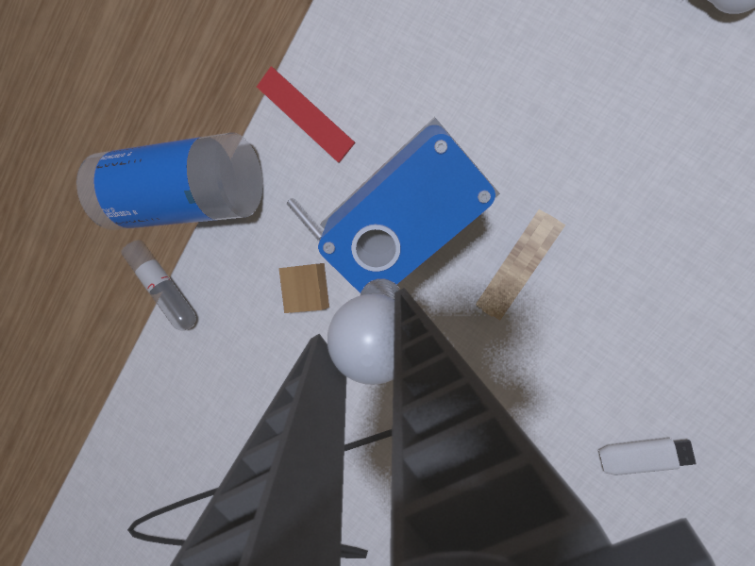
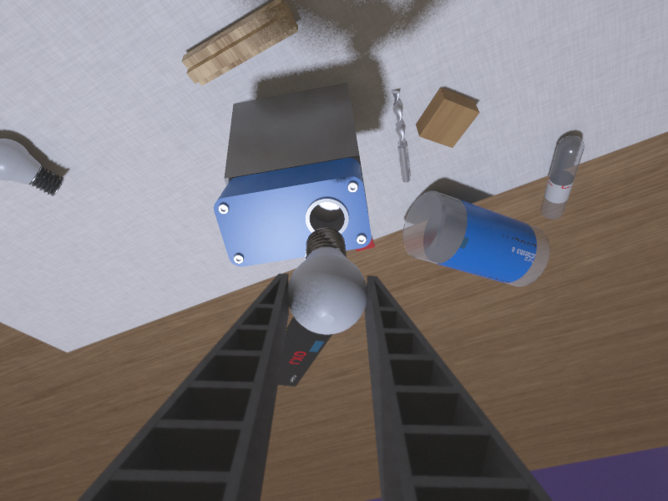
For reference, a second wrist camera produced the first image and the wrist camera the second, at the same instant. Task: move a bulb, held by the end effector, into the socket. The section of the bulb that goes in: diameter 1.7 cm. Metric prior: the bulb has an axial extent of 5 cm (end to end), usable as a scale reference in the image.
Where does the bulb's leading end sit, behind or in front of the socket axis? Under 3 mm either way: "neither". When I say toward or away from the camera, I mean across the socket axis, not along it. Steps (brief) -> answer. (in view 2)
View 2: leading end at [325, 243], socket at [327, 219]
View 1: leading end at [382, 298], socket at [375, 248]
Let g be the gap along the axis, d the offset away from view 2's camera, and s the offset to the right in view 2
s ≈ -0.2 mm
In view 2 it looks 10.6 mm out along the axis: 0.39 g + 0.92 d = 10.6
In view 1 it looks 18.8 mm out along the axis: 0.33 g - 0.78 d + 0.53 s = 18.8
Solving: g = 42.2 mm, d = -6.4 mm
=> in front
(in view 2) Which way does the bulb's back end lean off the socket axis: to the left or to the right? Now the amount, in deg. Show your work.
Leading end at [325, 243]
30 mm back along its center line: [326, 285]
If it were straight, that would be at [323, 279]
The difference has a component of 3.4 px to the right
At about 2.71 px/mm, that's 3.4 / 2.71 = 1.3 mm
Its back end leans asin(1.3 / 30) = 2° that way, so its leading end points to the left
=> 2 degrees right
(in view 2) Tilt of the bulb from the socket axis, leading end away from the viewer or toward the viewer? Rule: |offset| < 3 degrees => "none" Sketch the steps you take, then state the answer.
If it were straight, the bulb would be seen about 26° from end-on
It's seen about 30° from end-on
Its back end leans 30 - 26 = 4° away from the viewer, so its leading end points toward the viewer
=> toward
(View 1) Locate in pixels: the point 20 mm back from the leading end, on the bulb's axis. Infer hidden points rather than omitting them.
[376, 319]
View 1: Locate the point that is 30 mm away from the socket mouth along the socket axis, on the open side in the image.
[374, 273]
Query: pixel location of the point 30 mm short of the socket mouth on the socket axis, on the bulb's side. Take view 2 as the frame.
[325, 244]
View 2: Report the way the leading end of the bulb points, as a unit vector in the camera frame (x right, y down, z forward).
[-0.03, -0.52, 0.85]
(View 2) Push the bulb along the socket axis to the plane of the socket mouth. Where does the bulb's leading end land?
[327, 207]
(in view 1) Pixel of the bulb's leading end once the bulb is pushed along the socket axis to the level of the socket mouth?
[383, 259]
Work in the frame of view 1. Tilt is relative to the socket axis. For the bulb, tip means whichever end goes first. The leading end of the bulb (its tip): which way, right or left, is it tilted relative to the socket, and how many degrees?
Right, 5°
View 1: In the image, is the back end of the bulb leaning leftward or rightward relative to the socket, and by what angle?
Leftward, 5°
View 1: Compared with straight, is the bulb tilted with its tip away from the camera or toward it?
It's tilted with its tip away from the camera.
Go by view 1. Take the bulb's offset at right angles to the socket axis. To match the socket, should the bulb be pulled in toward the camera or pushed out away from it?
Pulled in
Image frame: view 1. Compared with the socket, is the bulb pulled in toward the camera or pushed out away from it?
Pushed out
